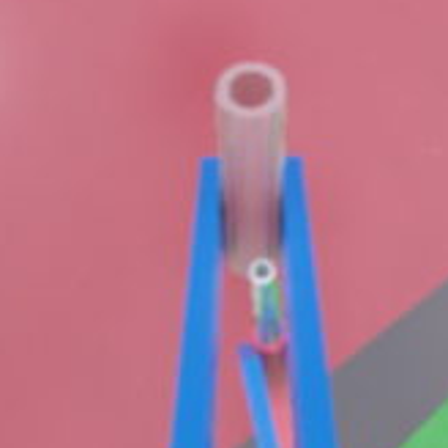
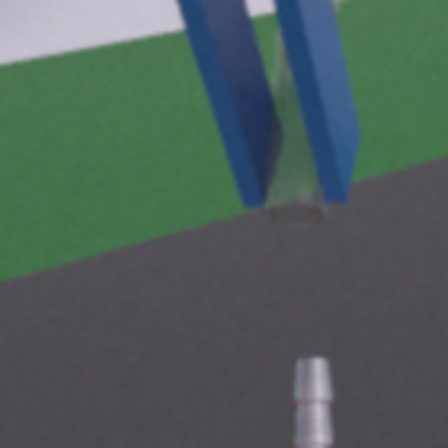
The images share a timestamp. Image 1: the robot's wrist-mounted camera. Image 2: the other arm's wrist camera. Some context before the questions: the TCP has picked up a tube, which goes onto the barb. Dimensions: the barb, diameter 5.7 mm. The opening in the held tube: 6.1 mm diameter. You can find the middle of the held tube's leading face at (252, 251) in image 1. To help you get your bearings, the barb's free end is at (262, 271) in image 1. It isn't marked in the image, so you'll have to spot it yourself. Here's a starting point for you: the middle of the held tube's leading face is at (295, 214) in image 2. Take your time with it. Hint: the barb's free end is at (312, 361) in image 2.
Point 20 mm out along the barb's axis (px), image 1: (254, 211)
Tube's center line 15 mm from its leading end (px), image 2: (301, 122)
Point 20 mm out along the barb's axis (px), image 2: (310, 230)
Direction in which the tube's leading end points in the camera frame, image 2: [-0.05, 0.92, -0.38]
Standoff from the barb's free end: 20.1 mm
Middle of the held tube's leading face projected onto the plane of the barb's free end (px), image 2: (296, 351)
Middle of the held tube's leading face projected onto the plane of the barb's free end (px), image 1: (259, 309)

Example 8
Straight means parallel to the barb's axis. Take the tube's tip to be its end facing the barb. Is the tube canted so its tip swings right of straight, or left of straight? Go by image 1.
Left

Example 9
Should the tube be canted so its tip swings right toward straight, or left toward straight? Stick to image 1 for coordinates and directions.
Right

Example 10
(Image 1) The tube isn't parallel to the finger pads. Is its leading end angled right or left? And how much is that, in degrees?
0 deg

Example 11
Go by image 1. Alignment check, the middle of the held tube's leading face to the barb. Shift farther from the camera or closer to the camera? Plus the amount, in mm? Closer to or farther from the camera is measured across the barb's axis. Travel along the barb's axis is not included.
Farther, 6.7 mm

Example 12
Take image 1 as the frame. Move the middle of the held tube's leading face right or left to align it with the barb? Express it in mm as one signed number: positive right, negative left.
1.3

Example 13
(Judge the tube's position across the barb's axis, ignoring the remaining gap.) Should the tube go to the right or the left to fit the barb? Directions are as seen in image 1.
It should go to the right.

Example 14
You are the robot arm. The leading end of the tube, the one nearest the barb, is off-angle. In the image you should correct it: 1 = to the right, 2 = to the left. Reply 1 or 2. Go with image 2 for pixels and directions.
1

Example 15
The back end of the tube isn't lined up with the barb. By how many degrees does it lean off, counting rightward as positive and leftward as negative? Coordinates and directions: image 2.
+4°

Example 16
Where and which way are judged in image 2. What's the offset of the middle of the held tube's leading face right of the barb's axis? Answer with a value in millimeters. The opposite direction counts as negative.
-2.2
